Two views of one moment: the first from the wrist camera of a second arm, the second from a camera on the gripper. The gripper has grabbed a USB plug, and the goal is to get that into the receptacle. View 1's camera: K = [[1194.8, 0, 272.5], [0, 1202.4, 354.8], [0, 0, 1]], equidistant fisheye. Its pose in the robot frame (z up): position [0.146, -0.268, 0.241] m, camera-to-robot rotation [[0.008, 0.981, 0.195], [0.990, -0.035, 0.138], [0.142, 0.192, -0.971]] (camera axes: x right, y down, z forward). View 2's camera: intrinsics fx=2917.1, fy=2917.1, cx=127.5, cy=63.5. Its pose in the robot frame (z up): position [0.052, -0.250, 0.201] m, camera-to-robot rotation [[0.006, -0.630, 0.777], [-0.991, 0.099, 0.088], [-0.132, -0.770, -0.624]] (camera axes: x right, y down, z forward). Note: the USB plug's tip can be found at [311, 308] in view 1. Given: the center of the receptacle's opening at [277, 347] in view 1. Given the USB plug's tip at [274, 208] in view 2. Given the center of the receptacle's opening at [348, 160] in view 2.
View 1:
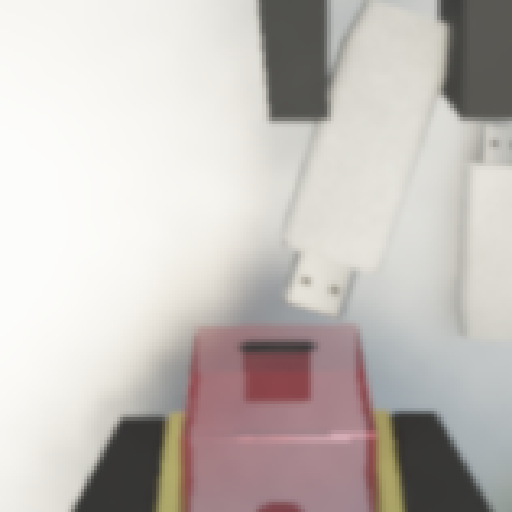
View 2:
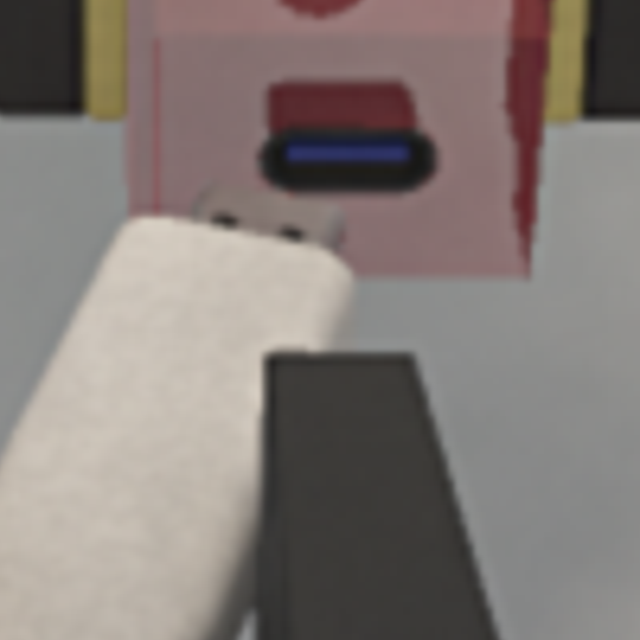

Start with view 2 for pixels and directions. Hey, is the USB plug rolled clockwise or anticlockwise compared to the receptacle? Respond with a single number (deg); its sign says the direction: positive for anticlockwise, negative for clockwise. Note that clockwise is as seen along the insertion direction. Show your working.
Across its tip, its midline runs from [201, 194] to [348, 223]
Matched to the receptacle, that would run from [201, 194] to [348, 223]
So it's rolled about 0°
Answer: 0

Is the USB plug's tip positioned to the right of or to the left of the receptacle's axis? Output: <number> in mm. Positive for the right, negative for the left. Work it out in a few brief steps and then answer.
Tip at [274, 208], receptacle at [348, 160]
Gap along the axis ≈ 4.9 mm
Pushed straight in, it lands at [270, 163]
Its miss has a component of 78.0 px to the left
Scale that way ≈ 18.17 px/mm
Offset = 78.0 / 18.17 = 4.3 mm
Answer: -4.3

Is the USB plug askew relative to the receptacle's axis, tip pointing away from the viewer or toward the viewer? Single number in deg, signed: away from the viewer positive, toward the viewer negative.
-6
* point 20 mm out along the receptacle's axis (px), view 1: [274, 191]
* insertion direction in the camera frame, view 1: [0.02, 0.92, 0.39]
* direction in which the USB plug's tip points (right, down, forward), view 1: [-0.30, 0.92, 0.23]
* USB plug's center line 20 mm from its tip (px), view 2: [161, 455]
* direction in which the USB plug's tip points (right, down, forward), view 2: [0.31, -0.56, 0.77]
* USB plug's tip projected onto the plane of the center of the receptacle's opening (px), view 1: [311, 345]
